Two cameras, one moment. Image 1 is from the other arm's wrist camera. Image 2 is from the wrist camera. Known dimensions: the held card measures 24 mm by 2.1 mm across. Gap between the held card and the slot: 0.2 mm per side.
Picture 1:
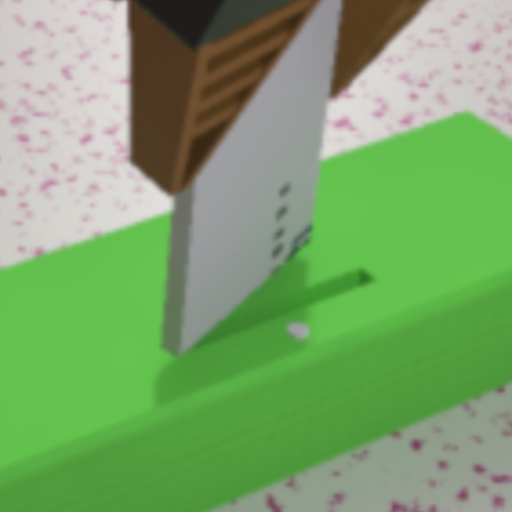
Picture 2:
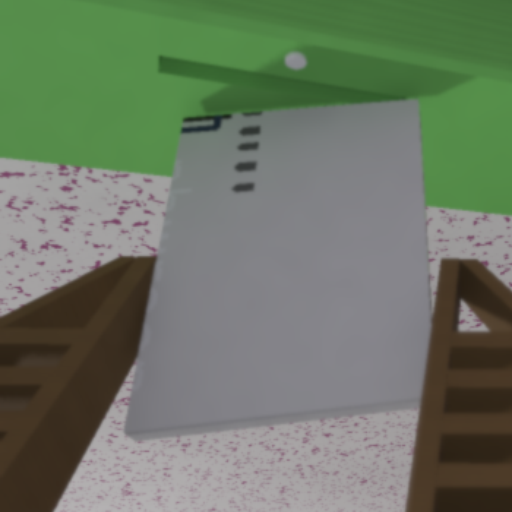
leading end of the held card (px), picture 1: [238, 293]
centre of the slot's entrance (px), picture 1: [271, 310]
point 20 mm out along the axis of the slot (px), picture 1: [292, 132]
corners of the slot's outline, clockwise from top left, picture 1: [159, 342], [360, 267], [377, 279], [175, 356]
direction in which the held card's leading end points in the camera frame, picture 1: [0.00, 0.83, 0.56]
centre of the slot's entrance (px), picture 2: [289, 85]
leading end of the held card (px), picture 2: [305, 113]
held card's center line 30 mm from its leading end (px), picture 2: [286, 395]
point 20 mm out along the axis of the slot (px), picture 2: [275, 257]
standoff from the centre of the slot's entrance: 1.0 mm
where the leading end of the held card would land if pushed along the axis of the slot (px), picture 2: [305, 105]
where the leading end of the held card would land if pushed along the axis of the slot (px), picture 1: [237, 302]
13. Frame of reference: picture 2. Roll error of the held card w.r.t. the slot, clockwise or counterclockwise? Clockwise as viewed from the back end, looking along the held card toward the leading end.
counterclockwise
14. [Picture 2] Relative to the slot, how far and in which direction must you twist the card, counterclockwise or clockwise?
Twist it 21.4° clockwise.
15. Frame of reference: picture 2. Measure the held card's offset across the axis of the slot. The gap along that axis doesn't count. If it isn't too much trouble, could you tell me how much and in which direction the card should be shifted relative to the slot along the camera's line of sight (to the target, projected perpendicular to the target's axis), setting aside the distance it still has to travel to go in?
2.9 mm toward the camera
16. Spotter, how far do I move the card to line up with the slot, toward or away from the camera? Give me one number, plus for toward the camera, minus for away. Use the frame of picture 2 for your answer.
+2.9 mm
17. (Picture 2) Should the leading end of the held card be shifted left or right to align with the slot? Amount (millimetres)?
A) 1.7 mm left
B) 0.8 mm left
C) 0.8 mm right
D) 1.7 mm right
A
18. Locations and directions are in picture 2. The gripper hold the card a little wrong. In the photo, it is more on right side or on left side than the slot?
Right side
